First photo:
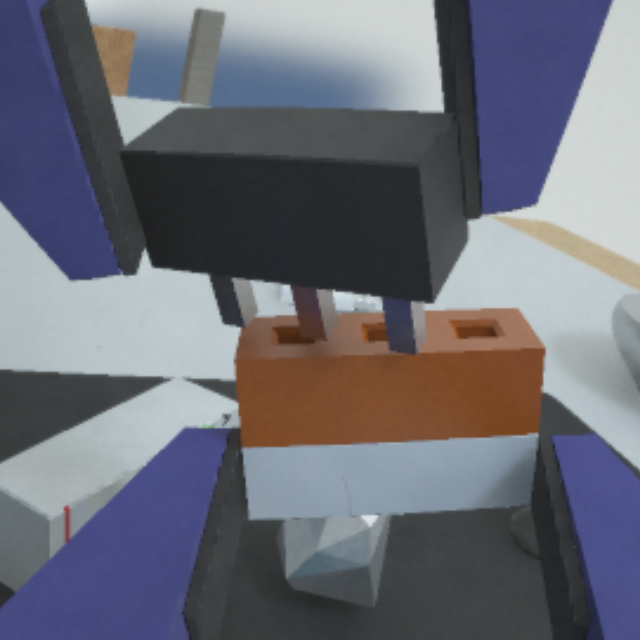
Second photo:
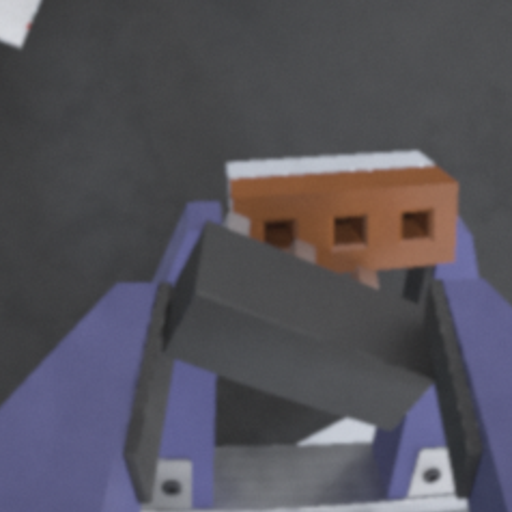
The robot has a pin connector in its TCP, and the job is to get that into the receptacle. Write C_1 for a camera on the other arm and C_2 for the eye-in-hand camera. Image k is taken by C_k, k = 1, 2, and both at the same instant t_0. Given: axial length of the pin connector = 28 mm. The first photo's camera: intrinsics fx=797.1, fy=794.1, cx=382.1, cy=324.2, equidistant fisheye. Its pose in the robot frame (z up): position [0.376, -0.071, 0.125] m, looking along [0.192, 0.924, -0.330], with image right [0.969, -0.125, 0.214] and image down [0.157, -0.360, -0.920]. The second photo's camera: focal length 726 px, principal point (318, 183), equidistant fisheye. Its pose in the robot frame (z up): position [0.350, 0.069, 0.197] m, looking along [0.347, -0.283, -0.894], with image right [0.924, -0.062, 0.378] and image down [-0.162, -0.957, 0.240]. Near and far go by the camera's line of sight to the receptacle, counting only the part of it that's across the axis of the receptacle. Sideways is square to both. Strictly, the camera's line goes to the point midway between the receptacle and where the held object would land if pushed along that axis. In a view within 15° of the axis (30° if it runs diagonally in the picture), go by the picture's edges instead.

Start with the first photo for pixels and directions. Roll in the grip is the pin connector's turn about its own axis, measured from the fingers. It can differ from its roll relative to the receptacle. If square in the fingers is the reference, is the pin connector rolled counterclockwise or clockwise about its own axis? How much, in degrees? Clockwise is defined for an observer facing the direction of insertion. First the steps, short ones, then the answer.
Across its leading end, its midline runs from (229, 316) to (422, 346)
Square in the fingers, that would run from (215, 347) to (427, 313)
So it's rolled about 28° clockwise
So: 28° clockwise

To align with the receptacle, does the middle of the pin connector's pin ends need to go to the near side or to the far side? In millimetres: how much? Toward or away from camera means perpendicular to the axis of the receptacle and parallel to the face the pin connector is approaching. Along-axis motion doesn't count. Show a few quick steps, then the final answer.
The first photo: leading end at (320, 330), receptacle at (387, 331)
The second photo: leading end at (300, 250), receptacle at (349, 232)
Let g be the gap along the axis, d the offset away from the first photo's camera, and s the offset to the right in the first photo
s ≈ -8.6 mm
In the first photo it looks 0.2 mm out along the axis: 0.93 g + 0.37 d + 0.02 s = 0.2
In the second photo it looks -1.7 mm out along the axis: 0.39 g - 0.78 d + 0.48 s = -1.7
Solving: g = 1.4 mm, d = -2.4 mm
So: 2.4 mm to the far side

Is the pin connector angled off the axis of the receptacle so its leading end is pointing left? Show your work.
Leading end at (320, 330)
20 mm back along its center line: (291, 192)
If it were straight, that would be at (315, 175)
The difference has a component of 21.5 px left
At about 8.54 px/mm, that's 21.5 / 8.54 = 2.5 mm
Its back end leans asin(2.5 / 20) = 7° that way, so its leading end points right
So: No

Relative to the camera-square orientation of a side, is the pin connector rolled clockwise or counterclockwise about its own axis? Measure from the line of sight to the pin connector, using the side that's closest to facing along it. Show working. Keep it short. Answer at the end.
Across its leading end, its midline runs from (229, 316) to (422, 346)
Square to the camera, that would run from (215, 352) to (425, 308)
So it's rolled about 33° clockwise
So: Clockwise

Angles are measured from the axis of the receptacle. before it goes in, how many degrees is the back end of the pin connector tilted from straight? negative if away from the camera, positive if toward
+16°

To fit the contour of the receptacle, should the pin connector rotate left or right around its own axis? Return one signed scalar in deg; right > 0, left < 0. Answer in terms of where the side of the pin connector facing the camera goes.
28
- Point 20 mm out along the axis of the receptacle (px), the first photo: (386, 181)
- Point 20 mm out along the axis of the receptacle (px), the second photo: (377, 277)
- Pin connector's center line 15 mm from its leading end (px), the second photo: (300, 309)
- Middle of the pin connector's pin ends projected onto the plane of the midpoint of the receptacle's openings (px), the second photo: (299, 247)
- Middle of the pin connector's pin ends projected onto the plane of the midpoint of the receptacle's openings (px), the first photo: (320, 340)
